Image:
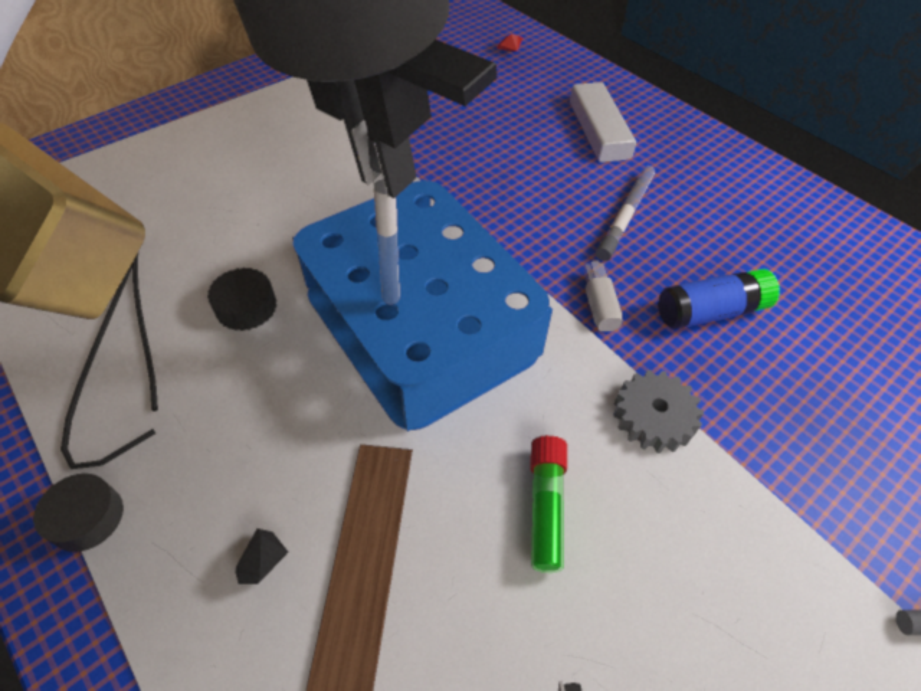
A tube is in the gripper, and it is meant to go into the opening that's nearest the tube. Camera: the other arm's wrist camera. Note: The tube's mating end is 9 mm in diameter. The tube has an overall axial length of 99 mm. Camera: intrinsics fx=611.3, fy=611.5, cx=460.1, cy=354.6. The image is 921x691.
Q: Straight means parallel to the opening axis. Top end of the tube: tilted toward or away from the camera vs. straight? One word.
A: toward
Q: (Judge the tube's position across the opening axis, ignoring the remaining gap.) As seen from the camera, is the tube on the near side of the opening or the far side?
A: far
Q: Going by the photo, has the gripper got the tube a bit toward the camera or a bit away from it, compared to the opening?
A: A bit away from the camera, 2.7 mm.
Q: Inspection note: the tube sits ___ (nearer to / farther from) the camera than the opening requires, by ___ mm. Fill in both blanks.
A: Farther from, 2.7 mm
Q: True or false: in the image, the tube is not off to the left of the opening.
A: True
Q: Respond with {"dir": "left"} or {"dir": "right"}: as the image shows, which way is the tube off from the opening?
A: {"dir": "right"}
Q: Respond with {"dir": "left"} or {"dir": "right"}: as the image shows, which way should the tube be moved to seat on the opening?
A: {"dir": "left"}
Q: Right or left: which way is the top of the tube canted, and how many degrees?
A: Right, 2 degrees
